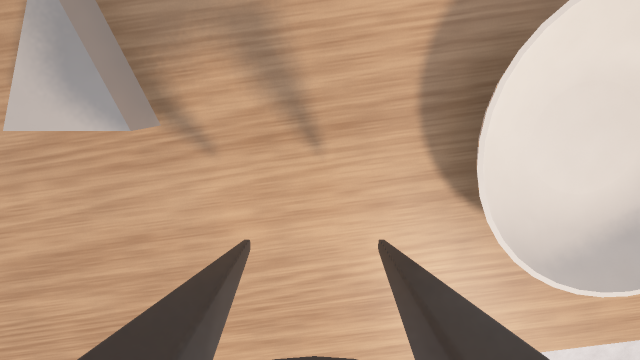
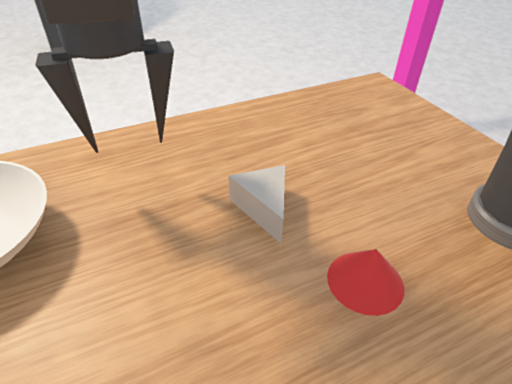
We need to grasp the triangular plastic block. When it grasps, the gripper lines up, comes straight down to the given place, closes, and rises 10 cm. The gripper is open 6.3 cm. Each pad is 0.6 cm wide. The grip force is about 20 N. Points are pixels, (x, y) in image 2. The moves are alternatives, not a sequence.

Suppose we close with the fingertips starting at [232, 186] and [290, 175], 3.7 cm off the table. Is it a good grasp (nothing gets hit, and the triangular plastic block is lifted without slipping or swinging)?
No

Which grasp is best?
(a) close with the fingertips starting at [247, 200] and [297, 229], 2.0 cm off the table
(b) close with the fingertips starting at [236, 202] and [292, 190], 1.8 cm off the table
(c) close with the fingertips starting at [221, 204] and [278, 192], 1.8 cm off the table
(b)

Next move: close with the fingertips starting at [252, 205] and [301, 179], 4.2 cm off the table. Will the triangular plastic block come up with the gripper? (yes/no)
no
